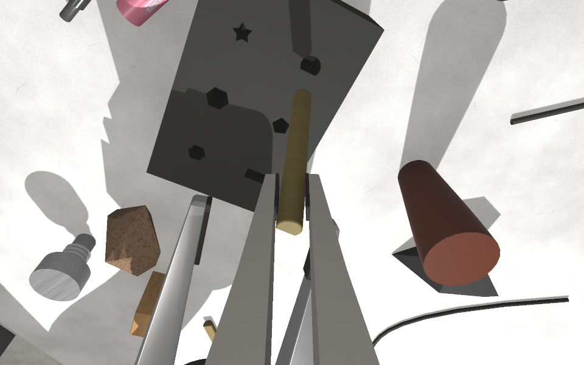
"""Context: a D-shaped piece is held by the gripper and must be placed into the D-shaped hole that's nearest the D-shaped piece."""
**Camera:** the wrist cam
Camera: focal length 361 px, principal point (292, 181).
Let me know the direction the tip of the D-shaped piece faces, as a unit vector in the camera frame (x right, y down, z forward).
[0.08, -0.73, 0.68]

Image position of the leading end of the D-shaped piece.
(302, 96)

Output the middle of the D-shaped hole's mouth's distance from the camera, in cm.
17.0 cm

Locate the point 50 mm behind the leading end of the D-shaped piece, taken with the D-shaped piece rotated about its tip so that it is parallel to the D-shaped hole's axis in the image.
(306, 151)

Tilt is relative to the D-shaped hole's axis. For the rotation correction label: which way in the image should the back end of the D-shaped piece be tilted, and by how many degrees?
Right, 6°

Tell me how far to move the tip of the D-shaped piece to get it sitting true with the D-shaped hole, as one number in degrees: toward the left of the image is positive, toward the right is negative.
6°

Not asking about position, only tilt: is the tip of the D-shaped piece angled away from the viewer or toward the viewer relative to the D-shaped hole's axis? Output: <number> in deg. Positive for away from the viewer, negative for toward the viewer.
-13

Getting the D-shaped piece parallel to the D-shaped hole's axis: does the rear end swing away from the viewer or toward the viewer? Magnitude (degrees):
toward, 13°

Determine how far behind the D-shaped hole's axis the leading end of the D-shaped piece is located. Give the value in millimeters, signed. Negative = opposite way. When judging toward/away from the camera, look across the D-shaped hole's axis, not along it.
8.6

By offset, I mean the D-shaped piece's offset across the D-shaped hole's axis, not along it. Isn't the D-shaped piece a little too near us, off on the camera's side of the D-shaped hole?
No

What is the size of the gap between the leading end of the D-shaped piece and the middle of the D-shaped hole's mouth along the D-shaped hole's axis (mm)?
13.2 mm

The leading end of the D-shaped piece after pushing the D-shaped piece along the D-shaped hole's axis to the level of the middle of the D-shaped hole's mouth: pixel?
(301, 86)

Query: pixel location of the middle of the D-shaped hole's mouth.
(310, 66)

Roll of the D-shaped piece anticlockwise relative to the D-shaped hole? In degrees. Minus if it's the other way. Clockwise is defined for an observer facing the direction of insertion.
-5

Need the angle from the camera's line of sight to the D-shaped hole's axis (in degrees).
16°

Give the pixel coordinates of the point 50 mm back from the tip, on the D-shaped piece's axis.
(293, 181)
